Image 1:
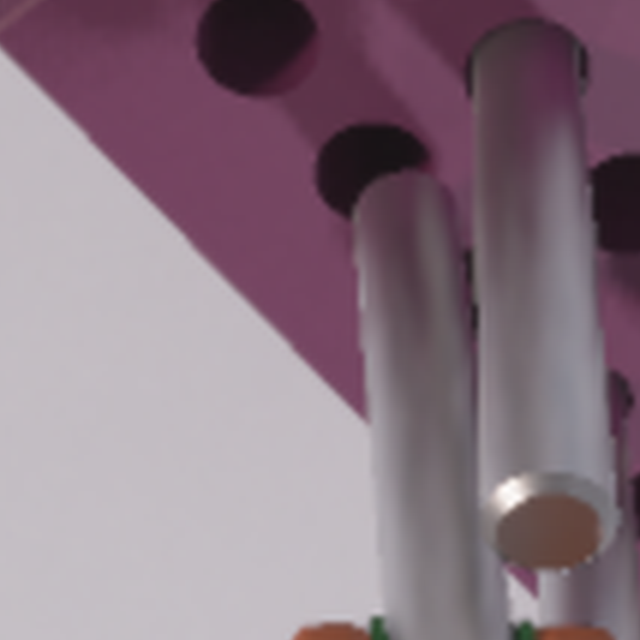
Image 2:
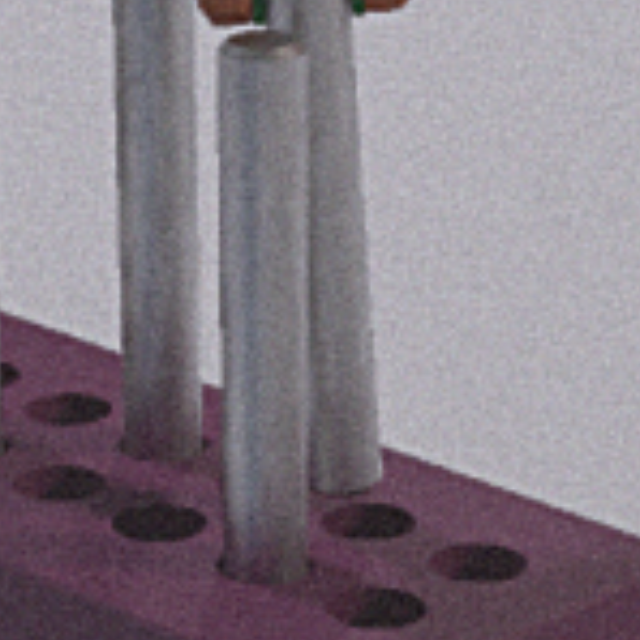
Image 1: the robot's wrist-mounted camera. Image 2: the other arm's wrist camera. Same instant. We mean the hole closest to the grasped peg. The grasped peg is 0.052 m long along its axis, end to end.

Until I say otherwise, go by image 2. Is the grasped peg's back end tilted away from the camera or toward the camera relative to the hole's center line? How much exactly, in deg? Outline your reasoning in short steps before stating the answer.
If it were straight, the grasped peg would be seen about 67° from end-on
It's seen about 67° from end-on
Its back end leans 67 - 67 = 0°
Answer: 0°
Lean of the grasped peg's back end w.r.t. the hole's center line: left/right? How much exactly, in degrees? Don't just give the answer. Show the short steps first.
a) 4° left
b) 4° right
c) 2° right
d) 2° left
Tip at (341, 484)
30 mm back along its center line: (308, 27)
If it were straight, that would be at (344, 24)
The difference has a component of 35.4 px left
At about 16.67 px/mm, that's 35.4 / 16.67 = 2.1 mm
Its back end leans asin(2.1 / 30) = 4° that way, so its tip points right
Answer: a
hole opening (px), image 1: (373, 173)
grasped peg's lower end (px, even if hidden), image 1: (405, 209)
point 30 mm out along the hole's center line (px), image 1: (356, 574)
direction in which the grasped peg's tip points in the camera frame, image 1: [0.00, -0.71, 0.71]
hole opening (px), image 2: (368, 521)
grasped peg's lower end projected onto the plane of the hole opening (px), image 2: (341, 520)
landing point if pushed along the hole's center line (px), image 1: (405, 181)
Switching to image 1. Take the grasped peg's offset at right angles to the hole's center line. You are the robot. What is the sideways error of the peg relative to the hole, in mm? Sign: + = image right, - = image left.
+1.7 mm
